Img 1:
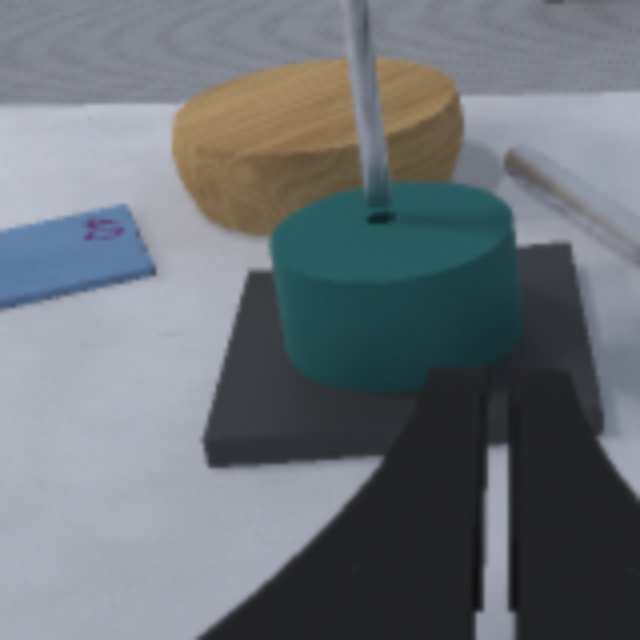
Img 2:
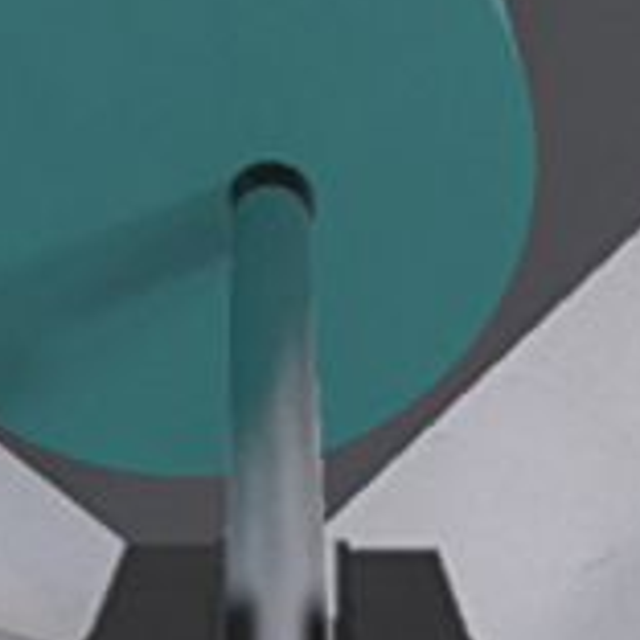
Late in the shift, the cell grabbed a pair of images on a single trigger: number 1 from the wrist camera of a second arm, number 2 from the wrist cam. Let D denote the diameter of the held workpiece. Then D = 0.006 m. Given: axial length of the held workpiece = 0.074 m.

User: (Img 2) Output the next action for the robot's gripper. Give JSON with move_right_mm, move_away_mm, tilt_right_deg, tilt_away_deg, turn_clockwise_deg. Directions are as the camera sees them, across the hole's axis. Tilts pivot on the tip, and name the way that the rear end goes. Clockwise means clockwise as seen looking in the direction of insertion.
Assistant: {"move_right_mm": 0.0, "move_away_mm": 0.0, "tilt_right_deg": 0, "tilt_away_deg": 0, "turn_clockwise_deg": 0}
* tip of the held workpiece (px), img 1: (379, 203)
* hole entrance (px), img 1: (381, 217)
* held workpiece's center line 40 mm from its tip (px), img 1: (358, 32)
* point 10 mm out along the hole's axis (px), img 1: (376, 176)
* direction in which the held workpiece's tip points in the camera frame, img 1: [0.09, 0.95, 0.30]
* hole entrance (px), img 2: (269, 202)
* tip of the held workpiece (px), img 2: (269, 221)
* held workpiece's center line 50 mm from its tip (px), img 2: (276, 574)
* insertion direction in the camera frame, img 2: [-0.02, -0.34, 0.94]
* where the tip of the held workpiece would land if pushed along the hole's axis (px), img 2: (269, 202)
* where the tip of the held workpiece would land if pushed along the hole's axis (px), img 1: (381, 217)
